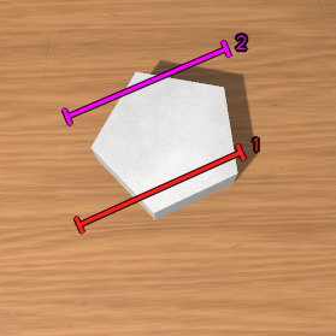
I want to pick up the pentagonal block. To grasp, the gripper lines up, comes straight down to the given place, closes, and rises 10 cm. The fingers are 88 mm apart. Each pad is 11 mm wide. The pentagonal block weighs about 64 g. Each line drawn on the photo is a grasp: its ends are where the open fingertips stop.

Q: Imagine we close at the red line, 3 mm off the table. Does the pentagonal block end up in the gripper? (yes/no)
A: yes
